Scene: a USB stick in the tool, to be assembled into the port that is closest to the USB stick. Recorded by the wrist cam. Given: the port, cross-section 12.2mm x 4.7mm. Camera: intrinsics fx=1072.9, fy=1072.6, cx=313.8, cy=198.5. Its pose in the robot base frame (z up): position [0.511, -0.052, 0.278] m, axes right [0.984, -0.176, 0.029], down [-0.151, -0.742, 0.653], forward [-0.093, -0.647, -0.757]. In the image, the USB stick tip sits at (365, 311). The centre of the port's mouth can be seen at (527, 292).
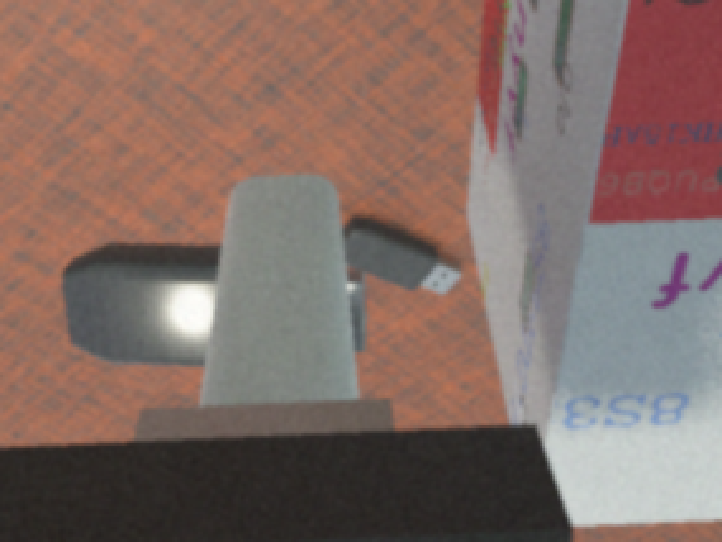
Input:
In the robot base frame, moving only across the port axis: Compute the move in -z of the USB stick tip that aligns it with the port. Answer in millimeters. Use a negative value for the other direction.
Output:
2.3
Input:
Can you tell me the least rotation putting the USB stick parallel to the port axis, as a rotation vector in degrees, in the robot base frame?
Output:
[1, 9, -3]
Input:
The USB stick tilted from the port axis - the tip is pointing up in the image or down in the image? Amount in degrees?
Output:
down, 4°
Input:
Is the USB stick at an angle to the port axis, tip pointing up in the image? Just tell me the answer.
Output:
no
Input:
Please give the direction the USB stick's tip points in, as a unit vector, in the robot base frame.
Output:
[0.98, -0.09, 0.15]
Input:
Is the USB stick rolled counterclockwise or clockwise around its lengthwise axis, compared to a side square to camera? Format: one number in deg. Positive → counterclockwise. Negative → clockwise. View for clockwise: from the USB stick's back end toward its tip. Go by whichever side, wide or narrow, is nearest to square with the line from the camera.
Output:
-29
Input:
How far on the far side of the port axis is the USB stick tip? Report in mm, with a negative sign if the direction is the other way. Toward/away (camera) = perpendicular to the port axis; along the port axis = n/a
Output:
-1.4
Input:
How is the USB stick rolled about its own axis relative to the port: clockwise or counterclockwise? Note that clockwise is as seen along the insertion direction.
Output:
counterclockwise
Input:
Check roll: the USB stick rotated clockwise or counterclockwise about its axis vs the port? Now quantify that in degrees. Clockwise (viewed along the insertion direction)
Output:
counterclockwise, 18°
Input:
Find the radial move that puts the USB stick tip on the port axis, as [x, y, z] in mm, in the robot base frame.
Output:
[0.0, 0.2, -2.3]
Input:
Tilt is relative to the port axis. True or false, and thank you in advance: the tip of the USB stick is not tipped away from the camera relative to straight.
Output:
True
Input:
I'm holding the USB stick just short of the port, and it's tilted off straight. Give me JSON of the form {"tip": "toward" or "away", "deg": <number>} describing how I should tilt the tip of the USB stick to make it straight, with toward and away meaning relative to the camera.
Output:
{"tip": "away", "deg": 8}
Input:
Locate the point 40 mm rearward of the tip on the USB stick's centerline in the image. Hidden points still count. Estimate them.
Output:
(111, 302)
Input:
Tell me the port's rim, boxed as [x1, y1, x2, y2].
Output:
[520, 252, 534, 330]
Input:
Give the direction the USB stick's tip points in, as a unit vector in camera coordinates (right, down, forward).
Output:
[0.99, 0.02, -0.15]
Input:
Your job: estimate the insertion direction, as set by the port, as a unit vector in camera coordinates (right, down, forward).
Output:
[1.00, -0.04, 0.00]
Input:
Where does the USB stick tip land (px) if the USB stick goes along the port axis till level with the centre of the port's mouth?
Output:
(529, 303)
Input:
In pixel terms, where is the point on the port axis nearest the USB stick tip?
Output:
(364, 299)
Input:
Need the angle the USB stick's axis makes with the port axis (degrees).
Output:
9°
